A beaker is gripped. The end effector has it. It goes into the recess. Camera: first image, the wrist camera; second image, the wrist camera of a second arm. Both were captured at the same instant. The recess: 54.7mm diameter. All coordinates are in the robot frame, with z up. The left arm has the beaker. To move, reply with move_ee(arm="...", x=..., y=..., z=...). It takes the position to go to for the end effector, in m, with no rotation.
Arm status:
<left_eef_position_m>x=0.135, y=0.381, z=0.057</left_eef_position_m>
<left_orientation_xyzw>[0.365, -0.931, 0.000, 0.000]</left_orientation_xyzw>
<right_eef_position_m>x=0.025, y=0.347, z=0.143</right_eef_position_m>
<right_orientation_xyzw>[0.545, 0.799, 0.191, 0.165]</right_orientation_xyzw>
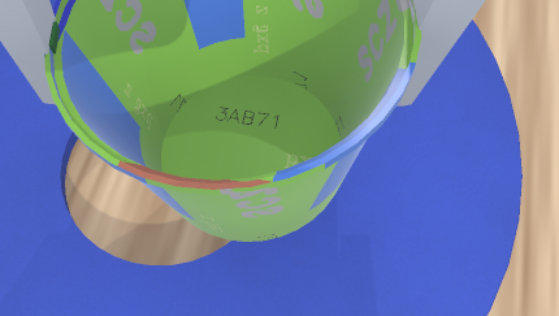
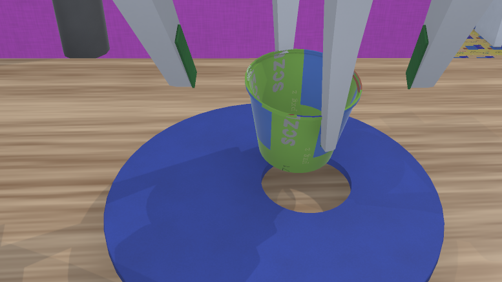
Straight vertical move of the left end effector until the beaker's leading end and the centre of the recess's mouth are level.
move_ee(arm="left", x=0.135, y=0.381, z=0.047)
